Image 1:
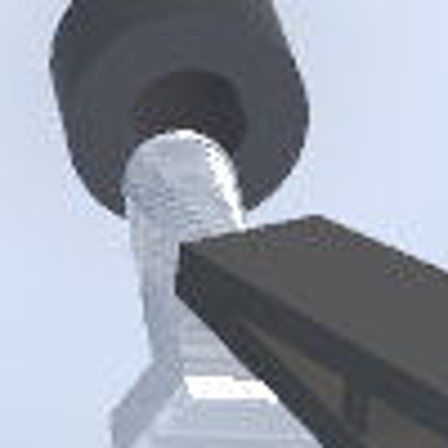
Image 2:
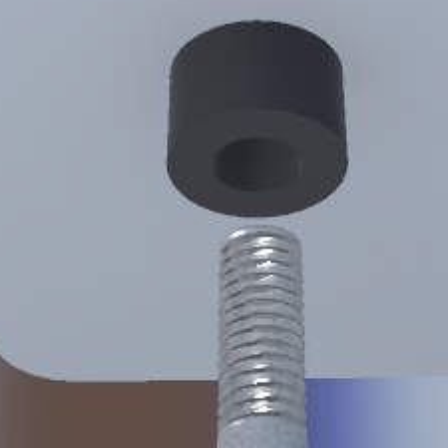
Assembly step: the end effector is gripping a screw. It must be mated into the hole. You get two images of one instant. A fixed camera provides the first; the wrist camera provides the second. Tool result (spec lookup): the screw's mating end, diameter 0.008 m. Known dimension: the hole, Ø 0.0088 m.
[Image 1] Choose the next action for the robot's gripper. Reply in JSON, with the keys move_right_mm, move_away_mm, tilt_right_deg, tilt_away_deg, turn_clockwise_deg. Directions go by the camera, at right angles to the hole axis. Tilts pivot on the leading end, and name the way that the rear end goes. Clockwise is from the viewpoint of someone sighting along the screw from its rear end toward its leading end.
{"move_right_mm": 1.8, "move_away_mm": 0.4, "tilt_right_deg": 3, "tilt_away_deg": 1, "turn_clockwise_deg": 0}
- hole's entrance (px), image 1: [188, 124]
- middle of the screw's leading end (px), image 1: [178, 178]
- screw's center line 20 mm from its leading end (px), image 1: [207, 327]
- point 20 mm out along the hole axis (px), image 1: [232, 264]
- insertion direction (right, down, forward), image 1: [-0.13, -0.43, 0.89]
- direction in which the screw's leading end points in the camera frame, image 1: [-0.08, -0.43, 0.90]
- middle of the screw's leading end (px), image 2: [260, 245]
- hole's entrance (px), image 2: [257, 165]
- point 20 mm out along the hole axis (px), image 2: [259, 358]
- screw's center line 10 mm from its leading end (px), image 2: [261, 347]
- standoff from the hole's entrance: 7.6 mm
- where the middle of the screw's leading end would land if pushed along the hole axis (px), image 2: [259, 176]
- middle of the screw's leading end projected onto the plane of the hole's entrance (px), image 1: [163, 127]
